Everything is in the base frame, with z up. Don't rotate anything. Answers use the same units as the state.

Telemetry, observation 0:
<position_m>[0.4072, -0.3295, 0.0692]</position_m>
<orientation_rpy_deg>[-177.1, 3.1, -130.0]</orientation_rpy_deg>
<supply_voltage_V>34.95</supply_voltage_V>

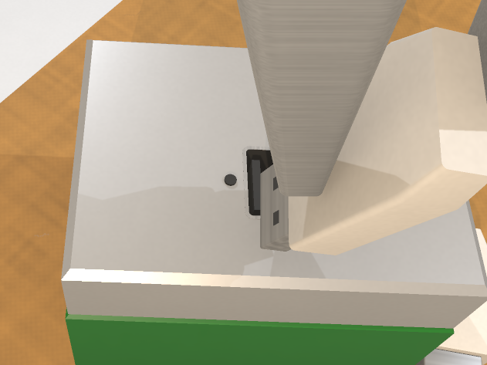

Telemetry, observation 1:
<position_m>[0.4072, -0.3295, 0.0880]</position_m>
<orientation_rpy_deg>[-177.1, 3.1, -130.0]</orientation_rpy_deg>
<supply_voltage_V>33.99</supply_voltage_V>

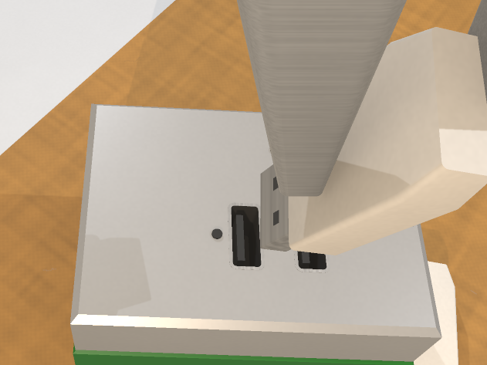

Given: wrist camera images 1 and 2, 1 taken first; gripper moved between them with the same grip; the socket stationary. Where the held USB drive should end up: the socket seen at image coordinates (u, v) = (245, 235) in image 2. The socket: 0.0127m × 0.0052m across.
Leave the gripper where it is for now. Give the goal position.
[0.4072, -0.3295, 0.0880]
